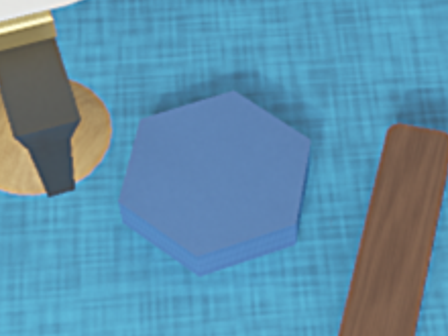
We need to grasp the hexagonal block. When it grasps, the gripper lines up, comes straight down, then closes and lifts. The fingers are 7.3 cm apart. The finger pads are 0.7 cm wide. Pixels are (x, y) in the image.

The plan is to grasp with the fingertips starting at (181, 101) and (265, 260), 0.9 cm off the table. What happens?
It's held firmly, and lifts cleanly.
